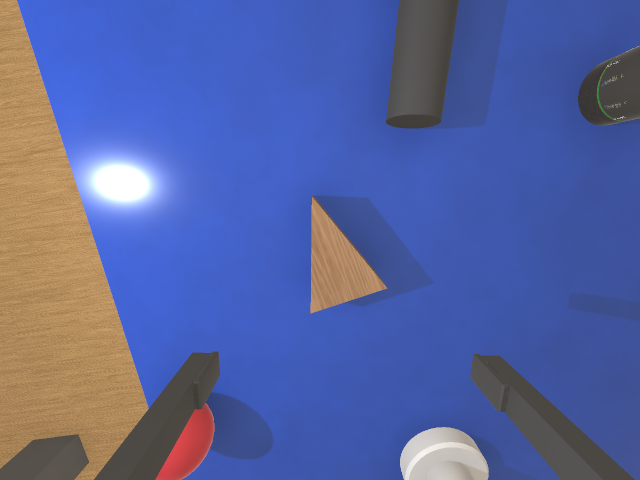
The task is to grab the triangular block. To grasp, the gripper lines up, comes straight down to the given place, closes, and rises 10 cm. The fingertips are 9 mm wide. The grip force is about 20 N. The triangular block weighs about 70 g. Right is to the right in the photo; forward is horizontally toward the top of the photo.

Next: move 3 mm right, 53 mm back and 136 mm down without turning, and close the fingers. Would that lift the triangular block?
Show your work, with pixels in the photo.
Open fingertips: [284, 314] and [379, 315]
Their height above the table: 22 mm
Way in: clear.
Between the pads: nothing. They close 5 mm to the side of it.
Answer: No

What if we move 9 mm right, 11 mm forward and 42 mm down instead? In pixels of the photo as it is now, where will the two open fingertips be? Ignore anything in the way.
[269, 287] and [442, 289]

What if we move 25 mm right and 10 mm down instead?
[294, 344] and [519, 347]

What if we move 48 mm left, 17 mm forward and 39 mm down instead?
[148, 277] and [329, 279]

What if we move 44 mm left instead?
[91, 363] and [343, 365]
